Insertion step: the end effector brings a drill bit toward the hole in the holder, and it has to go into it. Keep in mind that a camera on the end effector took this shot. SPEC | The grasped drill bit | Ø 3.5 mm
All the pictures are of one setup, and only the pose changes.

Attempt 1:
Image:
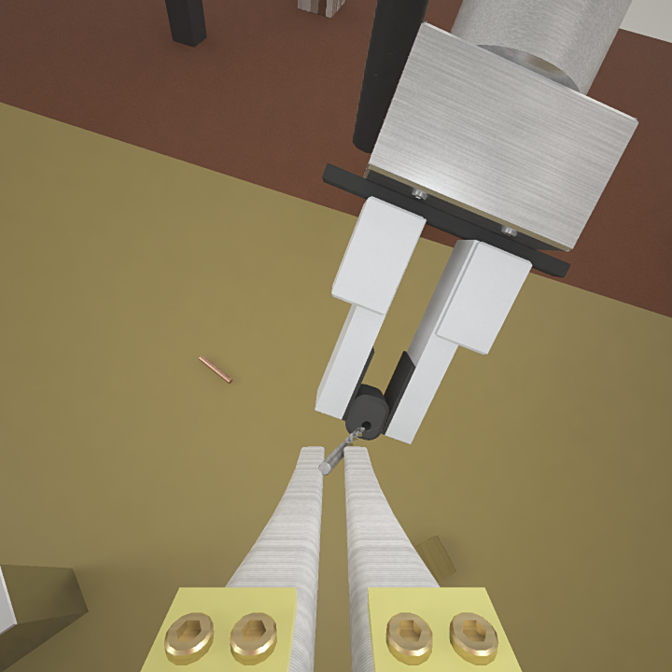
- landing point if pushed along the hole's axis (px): (359, 424)

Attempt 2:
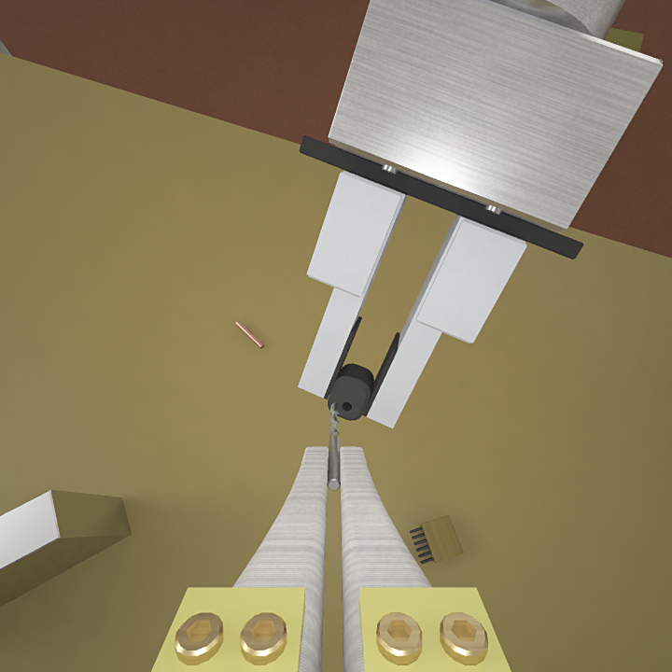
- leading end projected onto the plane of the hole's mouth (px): (337, 399)

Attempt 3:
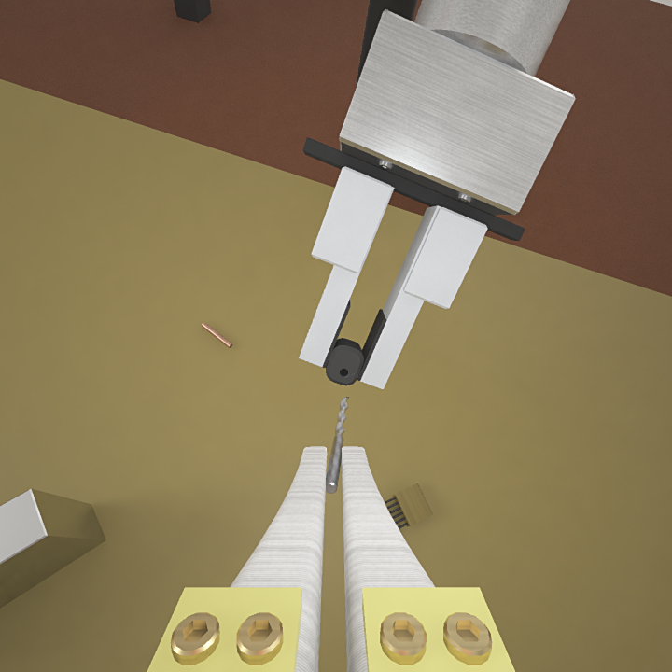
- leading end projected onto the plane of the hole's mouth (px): (344, 375)

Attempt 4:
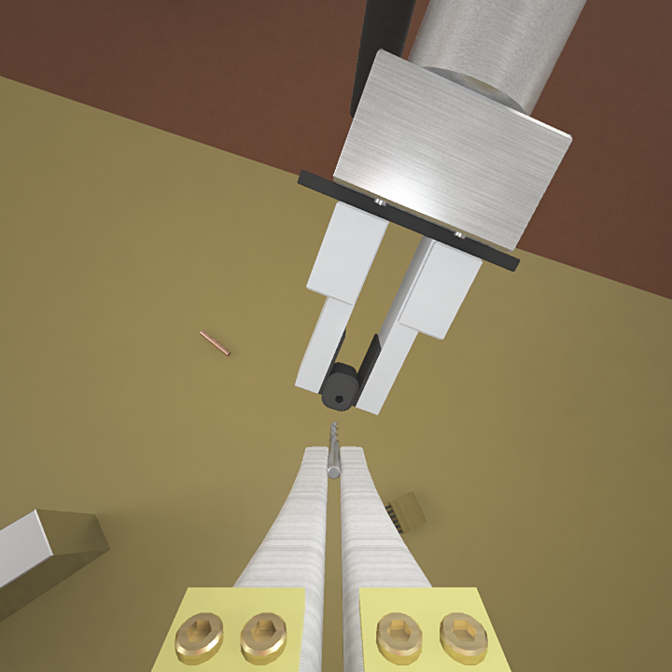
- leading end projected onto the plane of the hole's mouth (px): (334, 393)

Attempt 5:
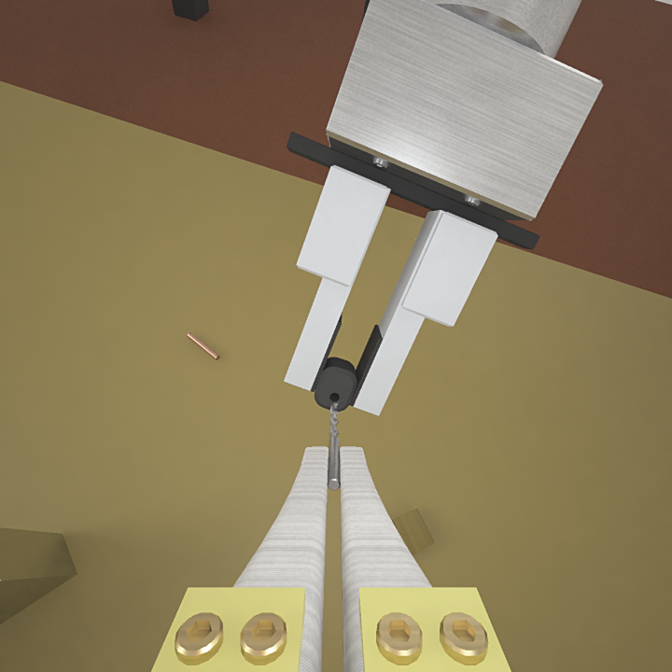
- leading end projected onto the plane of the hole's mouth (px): (334, 397)
